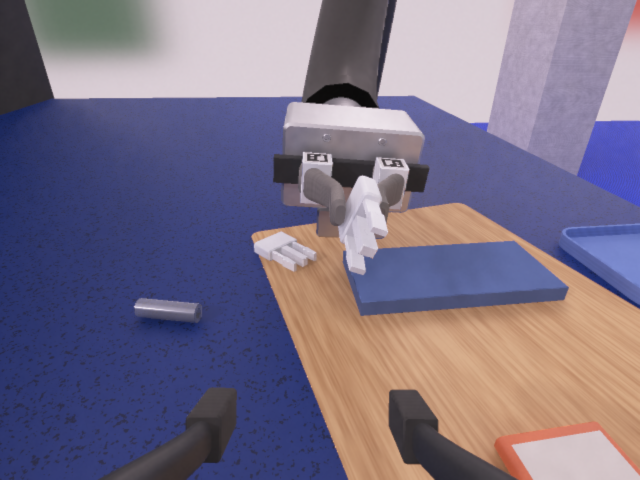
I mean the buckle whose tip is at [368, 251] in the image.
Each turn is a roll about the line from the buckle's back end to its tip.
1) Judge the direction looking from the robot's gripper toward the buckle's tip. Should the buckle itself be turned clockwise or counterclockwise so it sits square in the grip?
clockwise

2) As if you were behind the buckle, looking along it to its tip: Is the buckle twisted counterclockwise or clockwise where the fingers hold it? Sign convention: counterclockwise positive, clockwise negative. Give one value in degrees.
17

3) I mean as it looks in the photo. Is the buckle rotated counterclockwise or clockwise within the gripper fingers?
clockwise

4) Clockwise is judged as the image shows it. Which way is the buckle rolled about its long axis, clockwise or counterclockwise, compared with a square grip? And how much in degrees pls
17° clockwise
